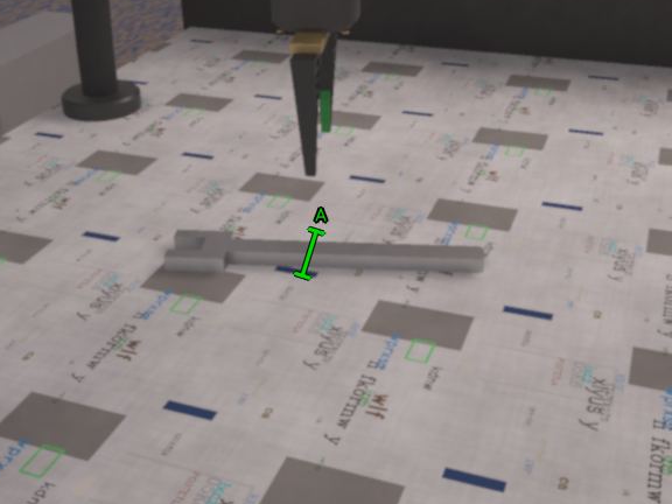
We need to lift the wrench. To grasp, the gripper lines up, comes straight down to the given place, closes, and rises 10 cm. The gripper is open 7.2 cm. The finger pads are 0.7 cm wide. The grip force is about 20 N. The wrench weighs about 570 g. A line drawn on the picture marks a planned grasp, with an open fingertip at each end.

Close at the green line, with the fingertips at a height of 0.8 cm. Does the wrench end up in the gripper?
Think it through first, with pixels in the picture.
Open fingertips: (302, 275) and (316, 231)
Way in: clear.
The fingers overlap it by 0.4 cm from their tips.
Width at the pads: 2.0 cm
Once gripped, the pads press on it head-on.
Weight: about 570 g
Center of mass: (309, 254), 0.1 cm horizontally from the middle of where it's gripped
The pads can hold that.
Answer: Yes
